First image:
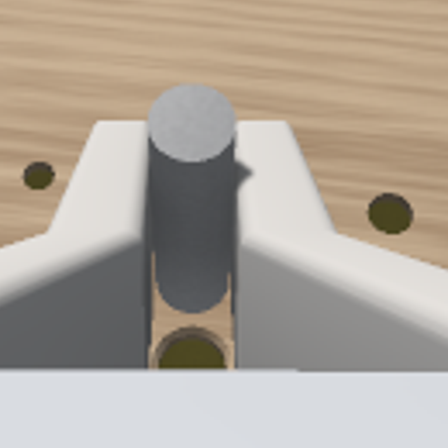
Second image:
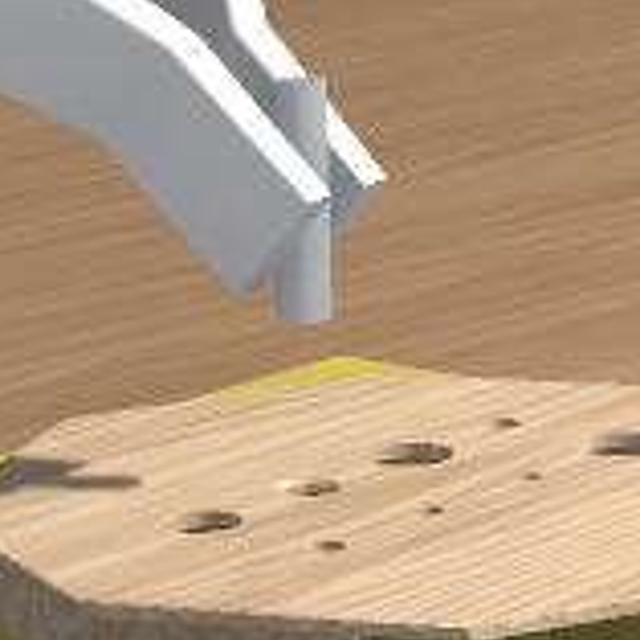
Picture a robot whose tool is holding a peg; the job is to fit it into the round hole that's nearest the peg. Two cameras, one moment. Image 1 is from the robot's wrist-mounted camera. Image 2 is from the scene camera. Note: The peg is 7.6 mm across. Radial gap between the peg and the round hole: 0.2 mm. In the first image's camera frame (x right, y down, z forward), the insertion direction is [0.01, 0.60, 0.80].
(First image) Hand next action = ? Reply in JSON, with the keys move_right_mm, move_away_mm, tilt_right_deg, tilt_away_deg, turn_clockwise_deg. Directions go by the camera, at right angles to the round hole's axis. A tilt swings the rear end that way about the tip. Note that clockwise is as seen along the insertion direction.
{"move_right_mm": -0.1, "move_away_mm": -0.1, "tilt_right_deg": 0, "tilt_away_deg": 0, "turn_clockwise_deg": 0}

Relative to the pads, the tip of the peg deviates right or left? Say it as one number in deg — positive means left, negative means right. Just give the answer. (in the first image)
-0.2
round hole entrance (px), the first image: (192, 365)
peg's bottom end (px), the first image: (192, 278)
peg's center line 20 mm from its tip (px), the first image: (192, 187)
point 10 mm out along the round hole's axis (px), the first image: (192, 331)
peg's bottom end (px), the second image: (304, 317)
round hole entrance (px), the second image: (307, 487)
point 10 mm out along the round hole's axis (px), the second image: (306, 416)
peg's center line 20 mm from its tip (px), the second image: (300, 170)
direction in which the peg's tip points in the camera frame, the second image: [0.04, 0.92, 0.39]
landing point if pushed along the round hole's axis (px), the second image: (308, 487)
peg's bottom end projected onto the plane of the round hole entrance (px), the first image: (192, 364)
